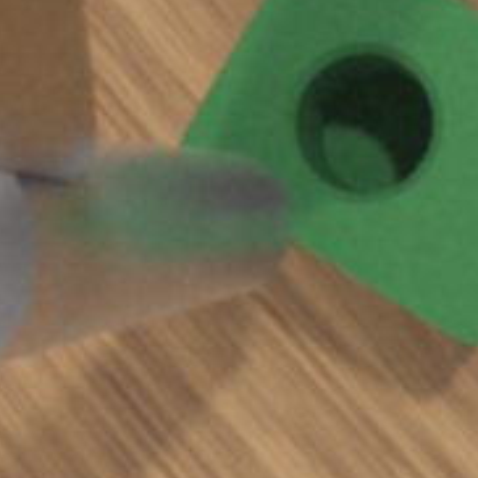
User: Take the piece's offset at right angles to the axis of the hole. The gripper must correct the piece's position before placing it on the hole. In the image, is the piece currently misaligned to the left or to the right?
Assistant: To the left
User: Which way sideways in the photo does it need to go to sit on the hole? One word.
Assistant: right
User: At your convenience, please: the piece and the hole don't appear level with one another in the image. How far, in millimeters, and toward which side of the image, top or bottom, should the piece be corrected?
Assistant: Toward the top, 19.5 mm
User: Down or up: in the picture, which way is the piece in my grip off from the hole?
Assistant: down
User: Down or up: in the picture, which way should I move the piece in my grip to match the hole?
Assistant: up
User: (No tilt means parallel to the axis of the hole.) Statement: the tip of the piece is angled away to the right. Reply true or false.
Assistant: true
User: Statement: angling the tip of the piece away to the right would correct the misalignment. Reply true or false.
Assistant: false
